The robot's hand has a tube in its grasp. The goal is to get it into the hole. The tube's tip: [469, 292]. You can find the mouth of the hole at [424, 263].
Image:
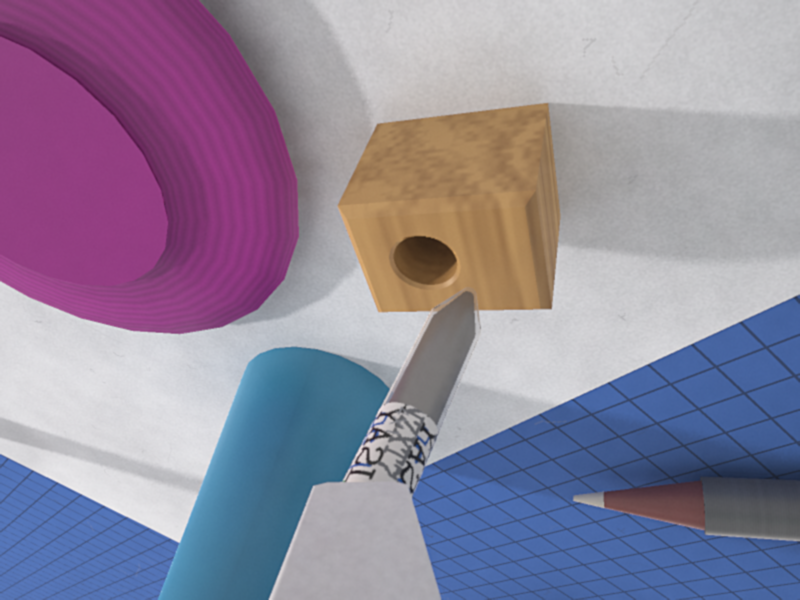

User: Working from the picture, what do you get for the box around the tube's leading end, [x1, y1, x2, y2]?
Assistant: [463, 287, 476, 297]
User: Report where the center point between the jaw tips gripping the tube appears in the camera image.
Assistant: [364, 525]
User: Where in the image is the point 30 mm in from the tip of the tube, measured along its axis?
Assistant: [402, 435]
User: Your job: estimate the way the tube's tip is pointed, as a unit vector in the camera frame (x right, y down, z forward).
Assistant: [0.38, -0.66, 0.65]
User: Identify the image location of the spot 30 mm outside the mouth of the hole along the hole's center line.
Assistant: [383, 399]
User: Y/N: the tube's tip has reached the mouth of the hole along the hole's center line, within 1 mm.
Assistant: no
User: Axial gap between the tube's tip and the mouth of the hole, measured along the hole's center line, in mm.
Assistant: 6.6 mm
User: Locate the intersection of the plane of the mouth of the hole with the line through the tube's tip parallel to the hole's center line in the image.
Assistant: [475, 266]
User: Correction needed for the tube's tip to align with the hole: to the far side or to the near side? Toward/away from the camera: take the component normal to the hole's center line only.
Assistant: far side
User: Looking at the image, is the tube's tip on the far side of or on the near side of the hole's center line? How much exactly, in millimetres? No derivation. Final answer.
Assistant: near side, 2.5 mm
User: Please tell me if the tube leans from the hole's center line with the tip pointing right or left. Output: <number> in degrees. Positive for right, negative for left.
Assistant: 9
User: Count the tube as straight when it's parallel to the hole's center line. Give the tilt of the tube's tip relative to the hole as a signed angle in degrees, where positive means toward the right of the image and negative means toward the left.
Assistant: +9°
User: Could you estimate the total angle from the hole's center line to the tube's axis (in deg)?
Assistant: 9 deg
